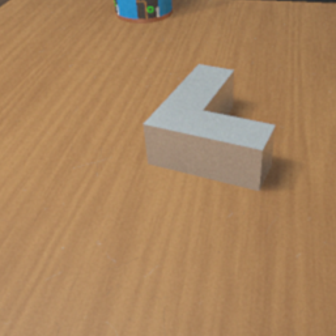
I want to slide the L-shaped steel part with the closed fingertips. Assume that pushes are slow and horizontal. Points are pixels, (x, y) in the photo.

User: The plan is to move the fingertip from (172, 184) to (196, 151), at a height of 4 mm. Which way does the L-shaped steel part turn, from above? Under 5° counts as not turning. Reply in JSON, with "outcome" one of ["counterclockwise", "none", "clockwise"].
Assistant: {"outcome": "none"}
